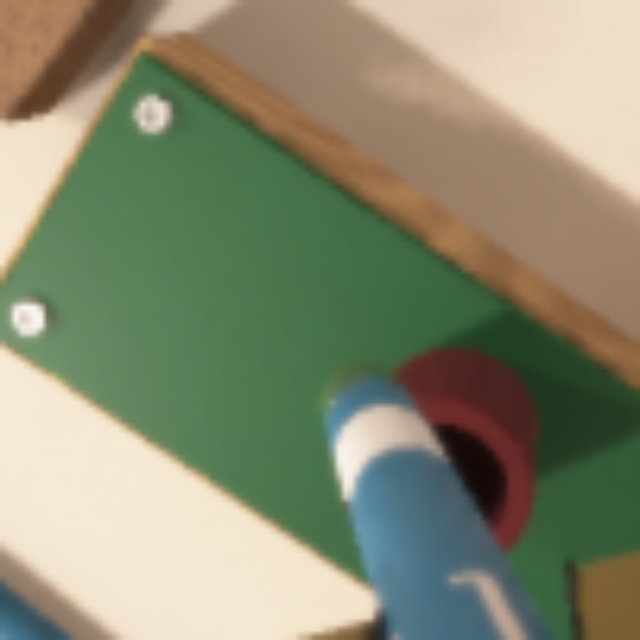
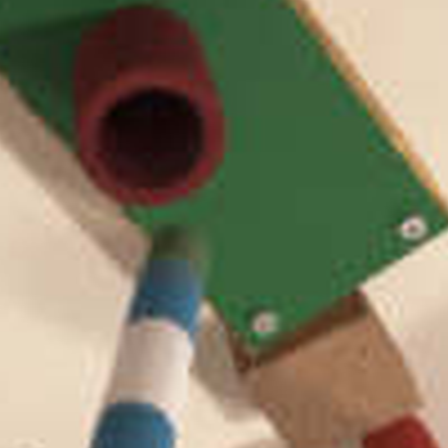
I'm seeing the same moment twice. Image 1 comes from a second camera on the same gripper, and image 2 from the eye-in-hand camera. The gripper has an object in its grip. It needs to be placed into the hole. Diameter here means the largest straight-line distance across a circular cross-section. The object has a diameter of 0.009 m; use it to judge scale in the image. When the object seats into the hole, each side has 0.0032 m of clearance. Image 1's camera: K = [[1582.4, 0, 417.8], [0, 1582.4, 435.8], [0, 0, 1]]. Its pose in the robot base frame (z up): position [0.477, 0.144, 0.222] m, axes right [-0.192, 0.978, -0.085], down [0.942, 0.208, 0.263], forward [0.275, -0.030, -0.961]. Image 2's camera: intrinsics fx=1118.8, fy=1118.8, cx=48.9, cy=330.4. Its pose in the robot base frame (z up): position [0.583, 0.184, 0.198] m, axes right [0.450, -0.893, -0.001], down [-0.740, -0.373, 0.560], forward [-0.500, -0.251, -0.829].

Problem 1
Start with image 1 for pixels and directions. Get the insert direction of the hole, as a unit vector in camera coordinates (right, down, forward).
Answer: [0.08, -0.26, 0.96]
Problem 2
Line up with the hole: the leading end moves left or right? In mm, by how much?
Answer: Right, 10.9 mm
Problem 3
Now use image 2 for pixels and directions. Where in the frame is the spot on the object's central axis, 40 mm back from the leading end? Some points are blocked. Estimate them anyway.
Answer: [137, 423]
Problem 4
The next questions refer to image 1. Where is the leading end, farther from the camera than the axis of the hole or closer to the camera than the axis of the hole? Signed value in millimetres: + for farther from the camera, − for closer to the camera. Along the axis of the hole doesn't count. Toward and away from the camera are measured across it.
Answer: -8.8
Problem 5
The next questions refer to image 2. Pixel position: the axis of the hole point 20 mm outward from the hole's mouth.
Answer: [163, 207]
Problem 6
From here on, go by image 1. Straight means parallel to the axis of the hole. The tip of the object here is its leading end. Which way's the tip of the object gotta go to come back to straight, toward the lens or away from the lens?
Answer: Toward
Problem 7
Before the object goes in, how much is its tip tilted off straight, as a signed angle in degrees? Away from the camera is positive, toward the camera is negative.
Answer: +7°
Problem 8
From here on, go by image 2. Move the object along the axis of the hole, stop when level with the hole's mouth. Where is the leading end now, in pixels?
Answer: [174, 225]
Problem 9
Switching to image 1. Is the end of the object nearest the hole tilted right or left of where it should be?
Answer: left
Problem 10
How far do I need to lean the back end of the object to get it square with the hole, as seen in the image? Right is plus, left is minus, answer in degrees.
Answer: -10°
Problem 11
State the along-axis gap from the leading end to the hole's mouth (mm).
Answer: 7.0 mm
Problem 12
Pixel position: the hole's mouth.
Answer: [438, 490]
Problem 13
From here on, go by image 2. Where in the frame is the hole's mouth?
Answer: [151, 140]
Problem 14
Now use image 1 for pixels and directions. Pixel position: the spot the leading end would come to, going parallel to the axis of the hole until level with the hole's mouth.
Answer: [370, 385]
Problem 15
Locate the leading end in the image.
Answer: [362, 401]
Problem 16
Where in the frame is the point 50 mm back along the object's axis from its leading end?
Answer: [418, 529]
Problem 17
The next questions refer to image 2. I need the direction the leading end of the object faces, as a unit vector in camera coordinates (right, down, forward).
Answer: [0.21, -0.54, 0.81]
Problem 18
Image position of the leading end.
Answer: [178, 249]
